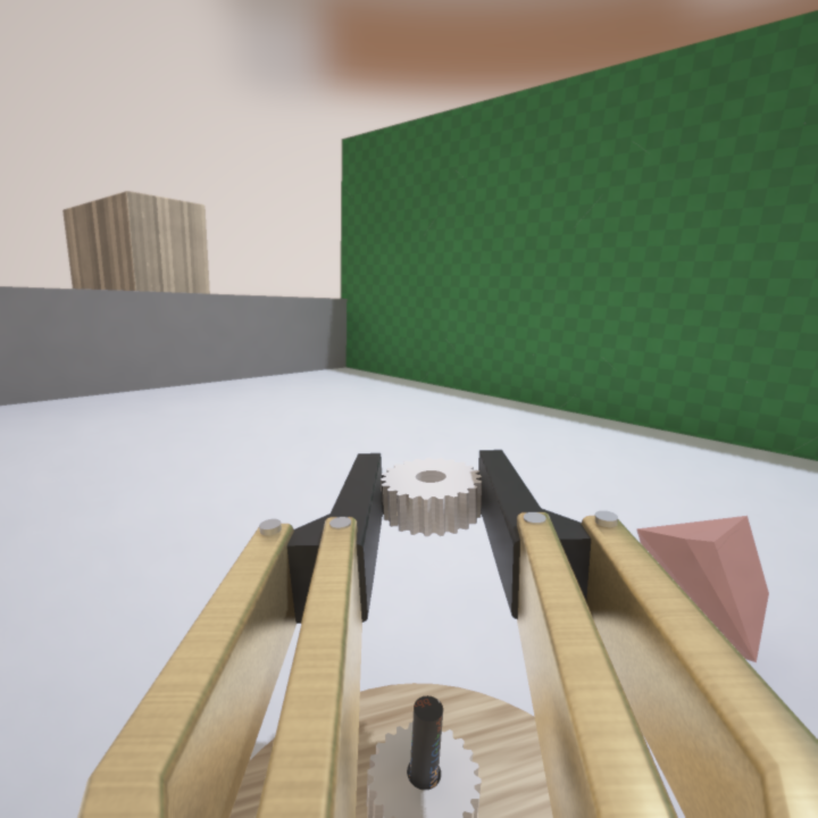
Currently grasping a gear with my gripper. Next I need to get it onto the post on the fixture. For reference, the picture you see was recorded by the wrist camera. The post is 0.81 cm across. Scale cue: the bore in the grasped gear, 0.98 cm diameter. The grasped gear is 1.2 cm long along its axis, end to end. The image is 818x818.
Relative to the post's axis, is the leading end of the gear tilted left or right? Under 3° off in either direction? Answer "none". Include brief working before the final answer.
Leading end at [431, 510]
10 mm back along its center line: [431, 481]
If it were straight, that would be at [433, 481]
The difference has a component of 2.4 px left
At about 3.19 px/mm, that's 2.4 / 3.19 = 0.8 mm
Its tail end leans asin(0.8 / 10) = 5° that way, so its leading end points right
Answer: right
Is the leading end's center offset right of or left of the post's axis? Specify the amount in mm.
left, 2.8 mm
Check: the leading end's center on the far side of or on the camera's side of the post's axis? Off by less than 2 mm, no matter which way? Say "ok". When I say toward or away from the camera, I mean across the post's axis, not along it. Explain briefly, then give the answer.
Leading end at [431, 510], post at [428, 708]
Gap along the axis ≈ 41.5 mm
Pushed straight on, it lands at [424, 622]
Its miss has a component of 84.2 px away from the camera
Scale that way ≈ 2.5 px/mm
Offset = 84.2 / 2.5 = 33.7 mm
Answer: far side
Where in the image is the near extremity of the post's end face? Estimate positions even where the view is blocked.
[427, 721]
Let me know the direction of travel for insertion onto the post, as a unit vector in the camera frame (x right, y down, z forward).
[-0.05, 0.97, 0.24]
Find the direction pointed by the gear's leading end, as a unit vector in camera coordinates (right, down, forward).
[0.03, 0.96, 0.26]
